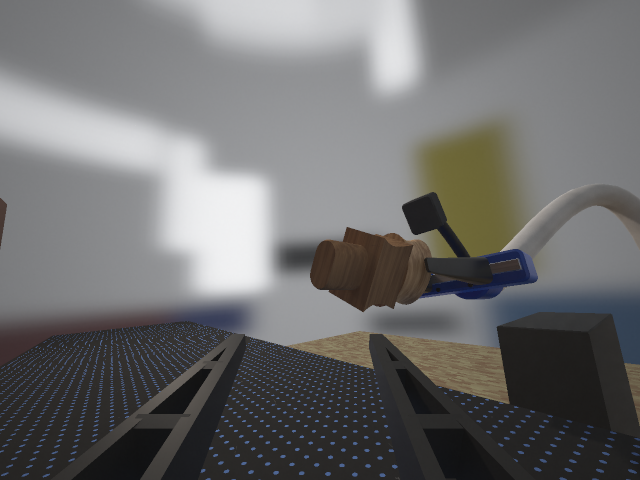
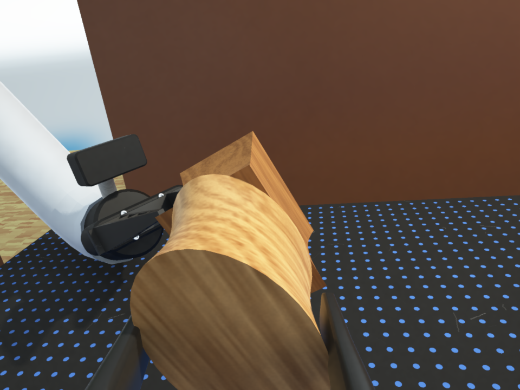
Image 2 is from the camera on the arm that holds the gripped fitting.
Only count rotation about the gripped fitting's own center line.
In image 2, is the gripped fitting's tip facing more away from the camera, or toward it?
away
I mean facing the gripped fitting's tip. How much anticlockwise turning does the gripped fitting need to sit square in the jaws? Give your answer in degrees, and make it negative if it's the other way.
31
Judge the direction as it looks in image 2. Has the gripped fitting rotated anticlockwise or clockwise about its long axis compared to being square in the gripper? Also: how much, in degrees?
anticlockwise, 31°
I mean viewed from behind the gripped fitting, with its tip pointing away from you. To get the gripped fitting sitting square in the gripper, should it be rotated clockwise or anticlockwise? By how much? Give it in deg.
clockwise, 31°
